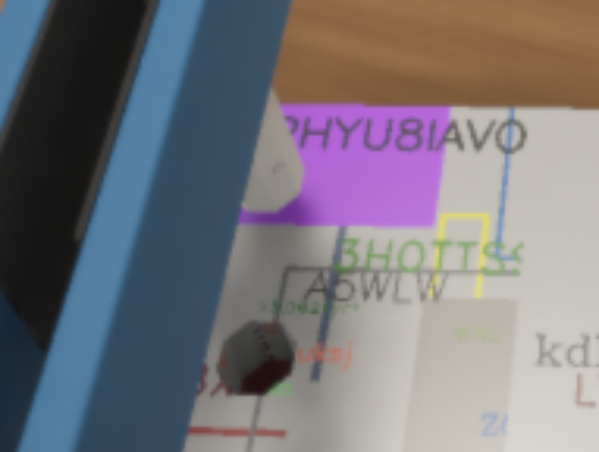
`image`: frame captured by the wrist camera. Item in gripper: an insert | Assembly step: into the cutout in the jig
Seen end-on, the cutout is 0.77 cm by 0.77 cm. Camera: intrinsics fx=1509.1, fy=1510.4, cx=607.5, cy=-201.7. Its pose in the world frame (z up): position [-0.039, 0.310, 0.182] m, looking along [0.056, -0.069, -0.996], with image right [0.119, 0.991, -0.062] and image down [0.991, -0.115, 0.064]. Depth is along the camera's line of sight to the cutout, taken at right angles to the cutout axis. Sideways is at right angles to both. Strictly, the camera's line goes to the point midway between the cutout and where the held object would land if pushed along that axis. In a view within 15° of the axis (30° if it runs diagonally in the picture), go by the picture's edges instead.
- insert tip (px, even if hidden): (269, 183)
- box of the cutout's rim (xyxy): [217, 320, 296, 395]

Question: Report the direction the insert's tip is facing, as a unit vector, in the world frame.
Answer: [0.74, -0.07, -0.66]

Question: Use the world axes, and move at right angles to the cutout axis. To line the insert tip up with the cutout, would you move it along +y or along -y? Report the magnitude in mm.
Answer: 0 mm

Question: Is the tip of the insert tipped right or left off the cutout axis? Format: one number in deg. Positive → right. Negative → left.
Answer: +1
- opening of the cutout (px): (257, 357)
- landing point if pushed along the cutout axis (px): (278, 206)
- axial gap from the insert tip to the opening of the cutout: 5 mm

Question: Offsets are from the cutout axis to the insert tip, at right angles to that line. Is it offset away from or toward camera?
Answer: Away

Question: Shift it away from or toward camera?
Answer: Toward
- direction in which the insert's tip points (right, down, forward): [0.06, 0.70, 0.71]
